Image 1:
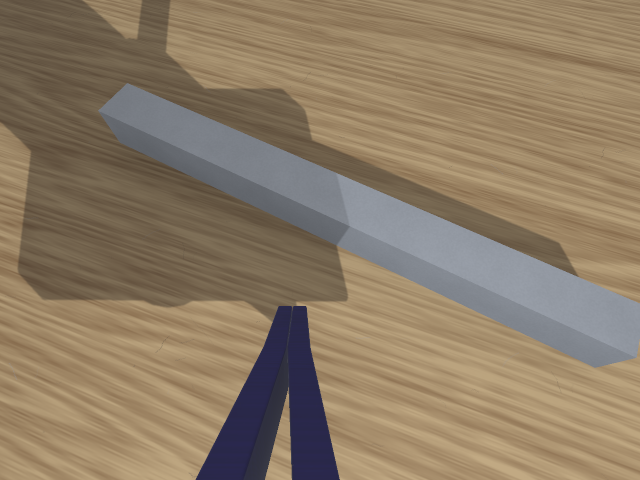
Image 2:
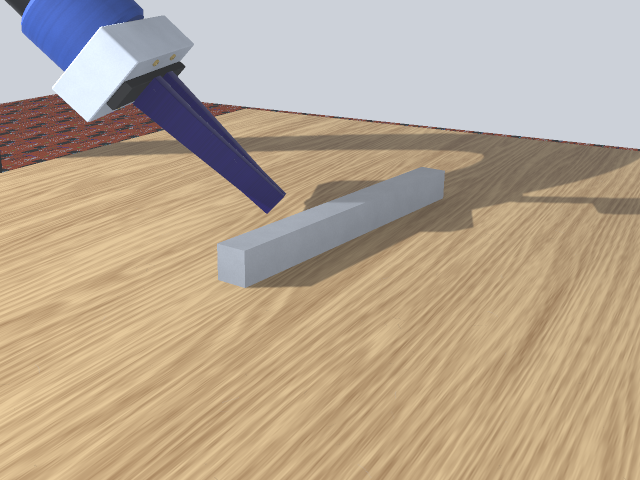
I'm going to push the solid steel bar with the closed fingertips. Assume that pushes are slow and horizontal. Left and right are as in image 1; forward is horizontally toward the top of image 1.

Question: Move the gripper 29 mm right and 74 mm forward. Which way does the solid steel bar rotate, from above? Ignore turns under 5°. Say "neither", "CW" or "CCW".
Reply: CCW

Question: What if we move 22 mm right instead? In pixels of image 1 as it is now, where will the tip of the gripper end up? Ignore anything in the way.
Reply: (355, 326)

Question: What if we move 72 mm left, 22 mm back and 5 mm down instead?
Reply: (79, 394)

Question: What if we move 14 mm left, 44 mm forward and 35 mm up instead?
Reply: (246, 166)
